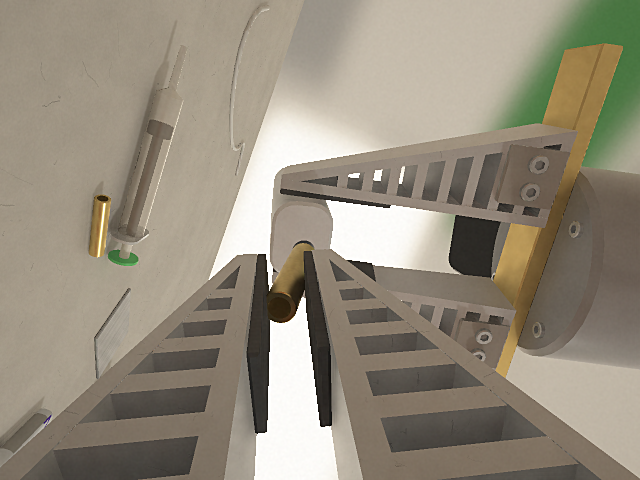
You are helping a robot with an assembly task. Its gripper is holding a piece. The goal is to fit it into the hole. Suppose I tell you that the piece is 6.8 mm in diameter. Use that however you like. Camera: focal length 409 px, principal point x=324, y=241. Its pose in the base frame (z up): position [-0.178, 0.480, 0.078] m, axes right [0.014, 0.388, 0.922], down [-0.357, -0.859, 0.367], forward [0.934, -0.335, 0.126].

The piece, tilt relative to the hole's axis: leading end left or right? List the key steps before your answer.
Leading end at x=303, y=255
30 mm back along its center line: x=281, y=303
If it were straight, that would be at x=312, y=315
The difference has a component of 29.0 px left
At about 5.04 px/mm, that's 29.0 / 5.04 = 5.8 mm
Its back end leans asin(5.8 / 30) = 11° that way, so its leading end points right
Final answer: right
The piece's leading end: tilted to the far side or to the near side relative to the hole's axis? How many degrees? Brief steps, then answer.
Leading end at x=303, y=255
30 mm back along its center line: x=281, y=303
If it were straight, that would be at x=312, y=315
The difference has a component of 14.5 px to the near side
At about 4.35 px/mm, that's 14.5 / 4.35 = 3.3 mm
Its back end leans asin(3.3 / 30) = 6° that way, so its leading end points to the far side
Final answer: 6 degrees to the far side
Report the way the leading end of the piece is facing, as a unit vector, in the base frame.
[0.99, -0.03, 0.11]
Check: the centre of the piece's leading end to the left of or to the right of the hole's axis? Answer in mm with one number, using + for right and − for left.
-0.2
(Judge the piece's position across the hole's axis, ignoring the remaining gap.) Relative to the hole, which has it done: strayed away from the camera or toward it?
toward
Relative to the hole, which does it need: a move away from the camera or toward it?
away
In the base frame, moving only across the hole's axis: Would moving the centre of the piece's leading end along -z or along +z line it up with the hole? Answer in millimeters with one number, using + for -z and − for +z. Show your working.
Move right ≈ 0.2 mm, along [0.12, 0.49, 0.86]
Move to the far side ≈ 6.3 mm, along [0.03, -0.87, 0.49]
z: 0.2 × 0.86 + 6.3 × 0.49 = 3.3 mm
Final answer: -3.3
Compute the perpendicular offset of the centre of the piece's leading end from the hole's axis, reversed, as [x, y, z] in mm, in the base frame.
[0.2, -5.4, 3.2]
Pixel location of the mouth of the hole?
x=303, y=250
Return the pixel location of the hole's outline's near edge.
x=302, y=240
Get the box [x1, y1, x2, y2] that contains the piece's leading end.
[291, 243, 316, 267]
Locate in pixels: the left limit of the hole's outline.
x=292, y=252
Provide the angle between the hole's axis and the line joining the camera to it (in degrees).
23
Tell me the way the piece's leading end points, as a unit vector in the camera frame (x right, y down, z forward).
[0.10, -0.29, 0.95]
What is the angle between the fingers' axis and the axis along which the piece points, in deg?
13
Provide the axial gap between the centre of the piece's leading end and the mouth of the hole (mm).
17.6
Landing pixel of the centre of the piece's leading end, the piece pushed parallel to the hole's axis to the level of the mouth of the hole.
x=300, y=232
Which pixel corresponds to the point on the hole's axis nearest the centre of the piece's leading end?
x=307, y=276
